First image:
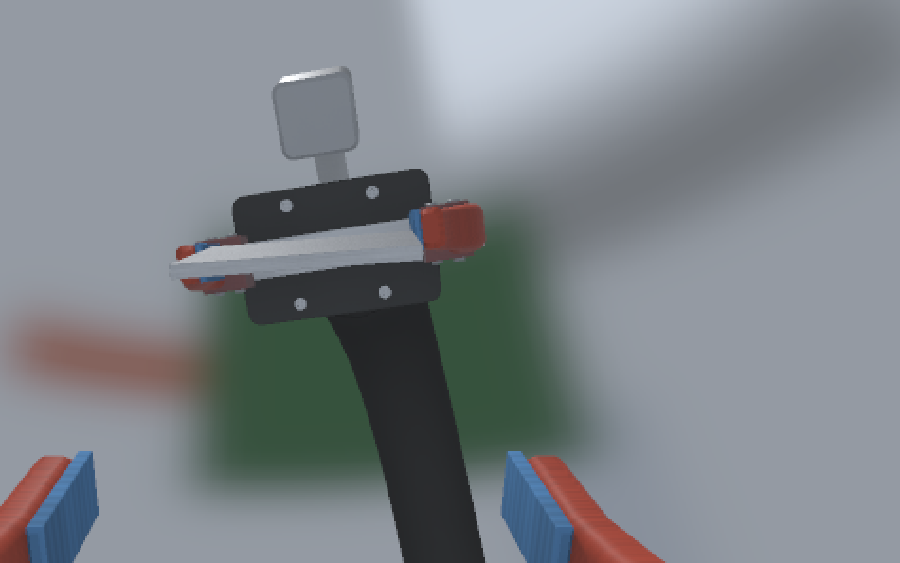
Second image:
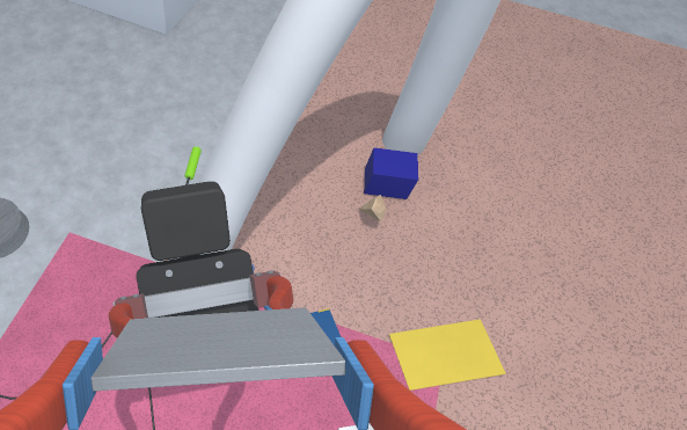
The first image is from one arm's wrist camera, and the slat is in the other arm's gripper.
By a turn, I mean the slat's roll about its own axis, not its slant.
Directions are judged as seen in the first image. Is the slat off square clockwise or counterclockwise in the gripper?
clockwise
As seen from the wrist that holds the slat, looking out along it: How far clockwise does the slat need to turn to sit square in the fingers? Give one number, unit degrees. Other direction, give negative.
4
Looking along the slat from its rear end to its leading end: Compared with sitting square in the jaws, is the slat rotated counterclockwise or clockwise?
counterclockwise
